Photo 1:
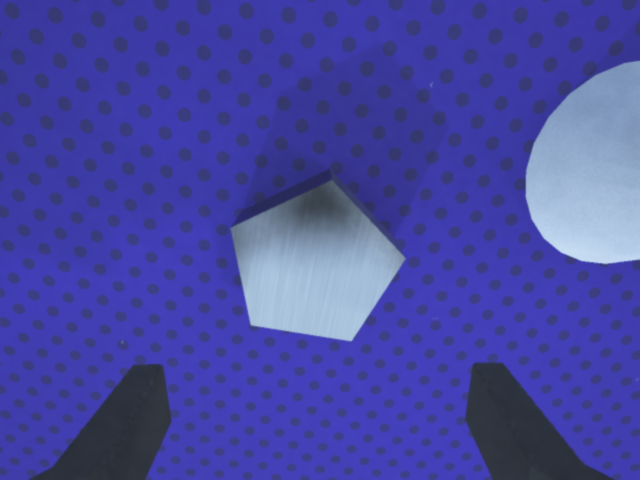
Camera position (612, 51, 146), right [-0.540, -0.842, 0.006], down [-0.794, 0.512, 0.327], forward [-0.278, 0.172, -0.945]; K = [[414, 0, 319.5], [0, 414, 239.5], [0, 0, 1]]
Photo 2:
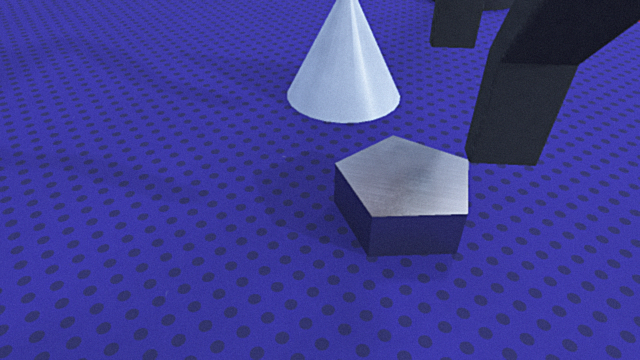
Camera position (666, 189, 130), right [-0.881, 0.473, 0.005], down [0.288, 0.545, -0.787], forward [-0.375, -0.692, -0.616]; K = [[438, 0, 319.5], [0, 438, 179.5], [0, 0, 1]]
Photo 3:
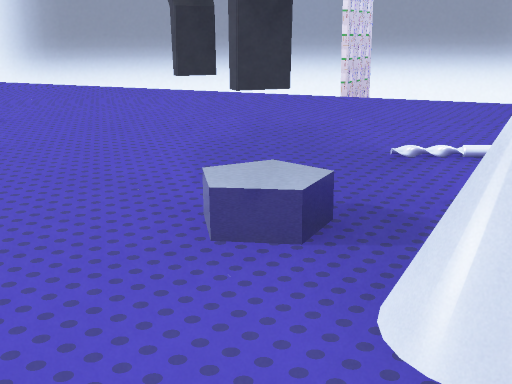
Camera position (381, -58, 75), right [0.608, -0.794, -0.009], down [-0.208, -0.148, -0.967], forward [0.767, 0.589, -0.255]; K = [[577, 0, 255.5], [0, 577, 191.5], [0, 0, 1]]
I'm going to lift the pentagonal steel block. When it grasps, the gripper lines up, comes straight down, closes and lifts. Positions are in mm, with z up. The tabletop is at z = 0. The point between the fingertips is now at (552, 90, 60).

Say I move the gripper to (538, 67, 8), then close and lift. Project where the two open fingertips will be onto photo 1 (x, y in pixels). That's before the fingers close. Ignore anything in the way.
(287, 297) and (492, 296)

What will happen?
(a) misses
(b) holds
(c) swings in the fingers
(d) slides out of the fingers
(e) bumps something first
e
